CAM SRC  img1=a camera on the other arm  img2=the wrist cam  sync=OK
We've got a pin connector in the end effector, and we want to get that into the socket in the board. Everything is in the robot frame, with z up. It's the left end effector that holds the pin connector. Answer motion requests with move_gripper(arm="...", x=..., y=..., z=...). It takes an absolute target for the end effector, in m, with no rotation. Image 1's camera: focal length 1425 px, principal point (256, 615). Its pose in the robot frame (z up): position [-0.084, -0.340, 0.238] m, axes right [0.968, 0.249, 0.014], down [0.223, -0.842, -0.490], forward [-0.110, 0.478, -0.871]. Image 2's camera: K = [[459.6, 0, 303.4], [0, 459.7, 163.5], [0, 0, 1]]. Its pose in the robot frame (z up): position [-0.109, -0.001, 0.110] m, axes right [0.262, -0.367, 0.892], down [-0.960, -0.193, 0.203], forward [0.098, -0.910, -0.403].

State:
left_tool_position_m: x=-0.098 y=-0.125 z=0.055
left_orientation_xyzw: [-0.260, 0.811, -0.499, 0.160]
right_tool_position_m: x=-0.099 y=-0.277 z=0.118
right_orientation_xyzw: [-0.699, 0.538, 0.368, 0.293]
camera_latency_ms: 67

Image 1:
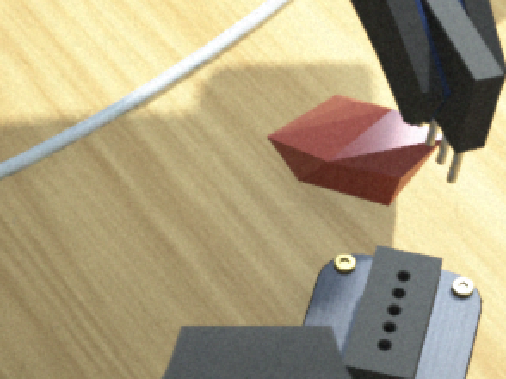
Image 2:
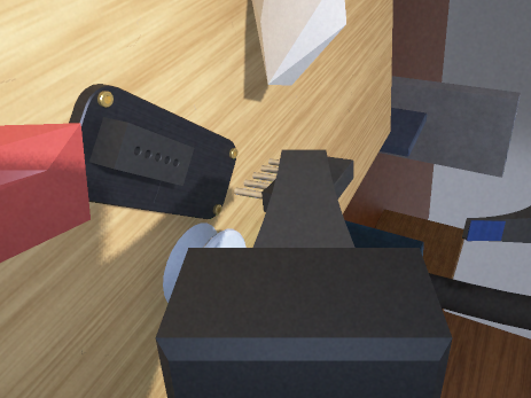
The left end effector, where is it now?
x=-0.098 y=-0.125 z=0.055

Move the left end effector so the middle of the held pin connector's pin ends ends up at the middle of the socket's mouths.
move_gripper(arm="left", x=-0.100, y=-0.131, z=0.013)
